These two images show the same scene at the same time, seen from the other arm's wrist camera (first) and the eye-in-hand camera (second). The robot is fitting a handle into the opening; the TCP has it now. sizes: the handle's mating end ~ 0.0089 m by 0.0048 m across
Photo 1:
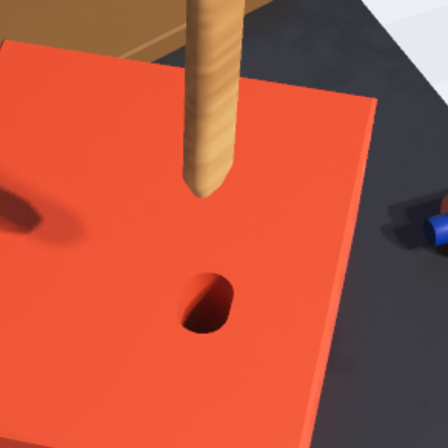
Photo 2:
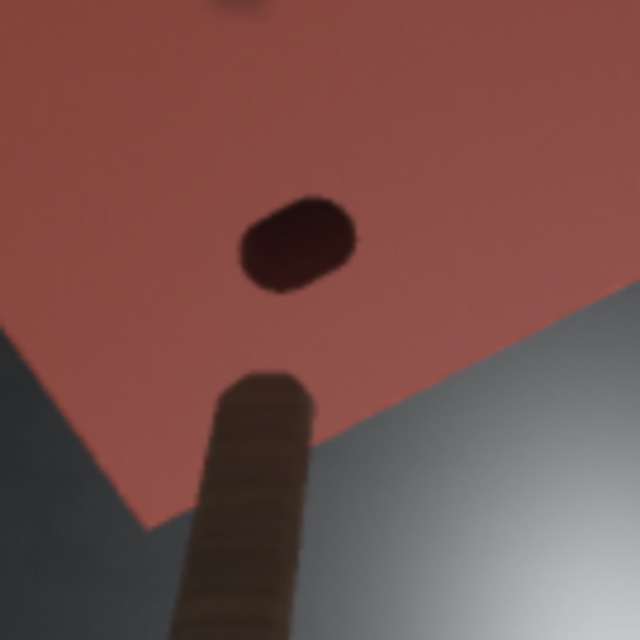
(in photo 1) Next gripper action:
Turn the handle 29° anticlockwise, as seen from its rear end. Then slide it straight in.

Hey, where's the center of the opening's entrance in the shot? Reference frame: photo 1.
(205, 302)

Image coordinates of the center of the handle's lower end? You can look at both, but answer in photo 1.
(207, 186)

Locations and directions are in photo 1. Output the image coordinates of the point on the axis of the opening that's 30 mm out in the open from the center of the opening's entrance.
(206, 187)

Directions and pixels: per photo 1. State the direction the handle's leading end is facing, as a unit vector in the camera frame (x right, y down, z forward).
[0.00, 0.52, 0.85]

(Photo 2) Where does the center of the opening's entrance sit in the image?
(297, 245)

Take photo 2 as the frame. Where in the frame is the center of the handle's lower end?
(269, 385)

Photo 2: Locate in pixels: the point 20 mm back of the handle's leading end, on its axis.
(250, 506)

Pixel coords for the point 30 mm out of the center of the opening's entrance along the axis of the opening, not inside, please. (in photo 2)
(272, 379)

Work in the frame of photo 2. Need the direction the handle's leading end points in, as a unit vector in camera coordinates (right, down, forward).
[-0.02, -0.33, 0.94]

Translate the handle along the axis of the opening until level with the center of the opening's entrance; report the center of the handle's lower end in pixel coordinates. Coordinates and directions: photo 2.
(295, 247)

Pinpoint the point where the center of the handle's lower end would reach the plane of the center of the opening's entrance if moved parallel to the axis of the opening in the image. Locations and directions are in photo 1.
(205, 304)
